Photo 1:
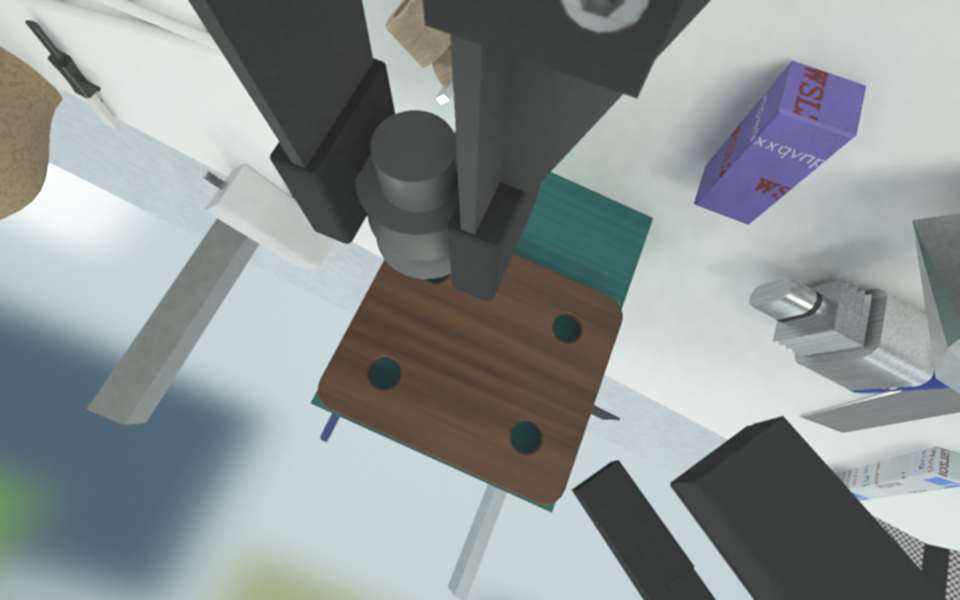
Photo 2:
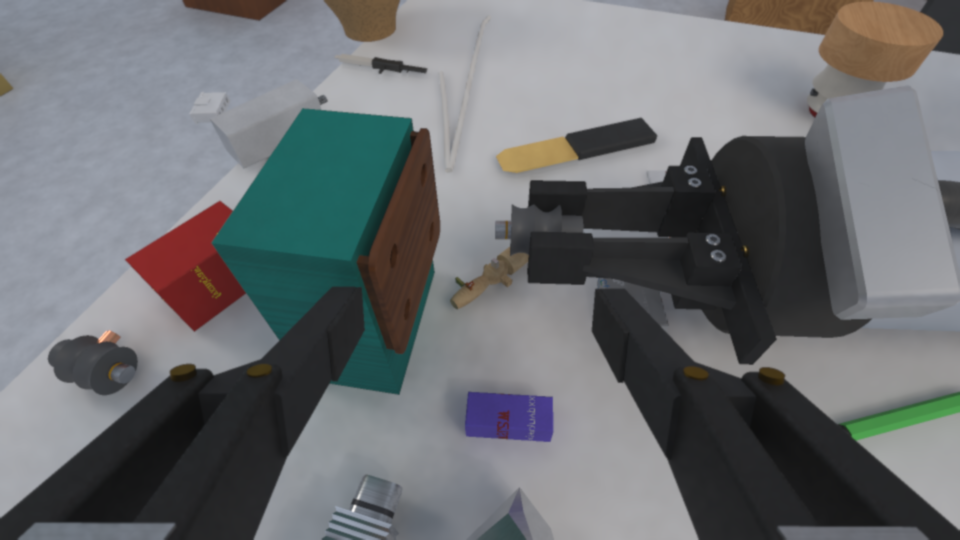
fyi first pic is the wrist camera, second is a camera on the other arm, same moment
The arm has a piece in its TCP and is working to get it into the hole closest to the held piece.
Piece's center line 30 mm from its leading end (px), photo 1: (417, 170)
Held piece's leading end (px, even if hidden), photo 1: (429, 244)
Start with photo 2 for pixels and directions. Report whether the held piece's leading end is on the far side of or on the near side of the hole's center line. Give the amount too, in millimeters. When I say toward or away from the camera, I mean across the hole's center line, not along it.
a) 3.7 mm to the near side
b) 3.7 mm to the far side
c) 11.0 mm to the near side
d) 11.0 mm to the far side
a
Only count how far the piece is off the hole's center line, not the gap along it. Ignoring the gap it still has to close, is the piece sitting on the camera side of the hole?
Yes
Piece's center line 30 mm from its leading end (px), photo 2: (563, 231)
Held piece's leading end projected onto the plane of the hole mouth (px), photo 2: (431, 222)
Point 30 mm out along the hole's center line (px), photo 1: (442, 224)
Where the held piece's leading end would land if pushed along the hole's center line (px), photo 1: (425, 283)
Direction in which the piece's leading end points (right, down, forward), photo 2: [-1.00, -0.03, 0.05]
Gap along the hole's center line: 28.8 mm
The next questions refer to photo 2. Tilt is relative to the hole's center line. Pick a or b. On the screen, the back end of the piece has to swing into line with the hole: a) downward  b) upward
a
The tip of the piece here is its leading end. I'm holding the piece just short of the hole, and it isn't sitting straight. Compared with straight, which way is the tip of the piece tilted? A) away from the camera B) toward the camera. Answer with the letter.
B
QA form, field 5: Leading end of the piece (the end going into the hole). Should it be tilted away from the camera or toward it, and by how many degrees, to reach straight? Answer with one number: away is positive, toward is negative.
4°
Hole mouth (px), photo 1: (436, 268)
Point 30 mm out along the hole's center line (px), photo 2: (497, 239)
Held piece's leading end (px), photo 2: (495, 229)
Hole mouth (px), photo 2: (432, 232)
